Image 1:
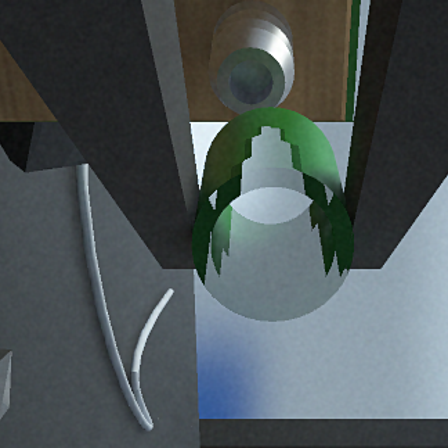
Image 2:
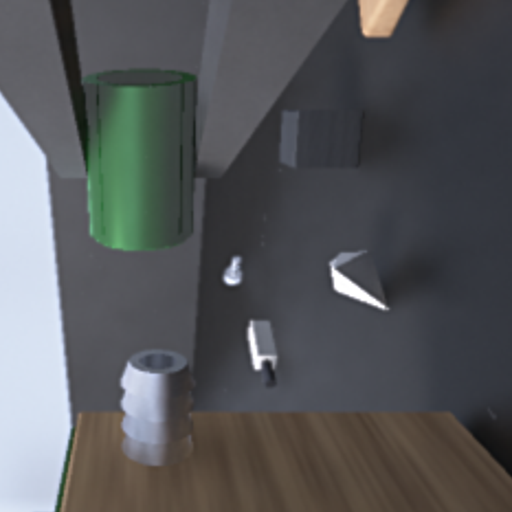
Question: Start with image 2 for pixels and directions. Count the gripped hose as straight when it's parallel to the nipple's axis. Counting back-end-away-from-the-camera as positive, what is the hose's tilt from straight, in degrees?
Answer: -9 degrees
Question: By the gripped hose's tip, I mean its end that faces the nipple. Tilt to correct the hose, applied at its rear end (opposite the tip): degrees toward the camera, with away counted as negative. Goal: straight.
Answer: -9°
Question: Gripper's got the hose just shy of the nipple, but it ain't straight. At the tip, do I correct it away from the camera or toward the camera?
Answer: Toward
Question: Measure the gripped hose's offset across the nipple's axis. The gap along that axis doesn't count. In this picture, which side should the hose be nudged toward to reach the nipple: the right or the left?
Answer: It should be nudged toward the right.
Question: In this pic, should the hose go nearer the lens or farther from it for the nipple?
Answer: Nearer
